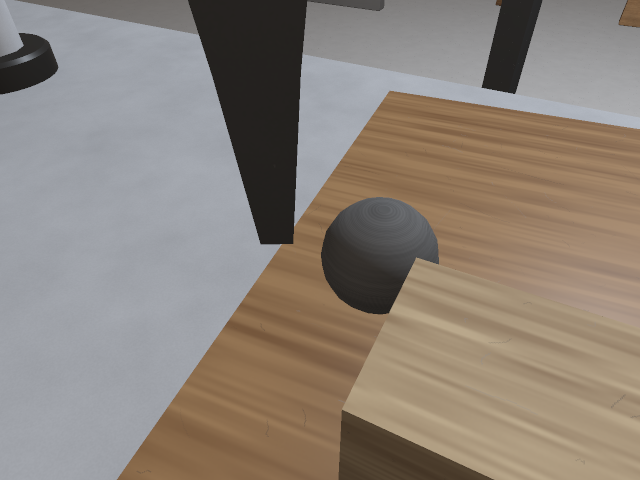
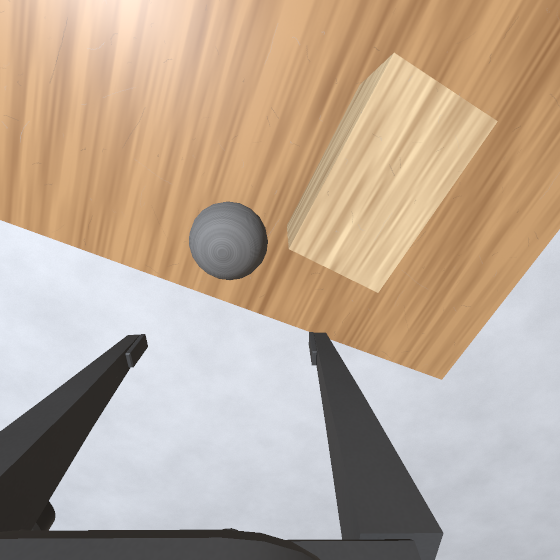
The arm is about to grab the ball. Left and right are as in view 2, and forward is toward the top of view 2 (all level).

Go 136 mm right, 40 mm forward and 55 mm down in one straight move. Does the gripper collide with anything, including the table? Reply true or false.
true
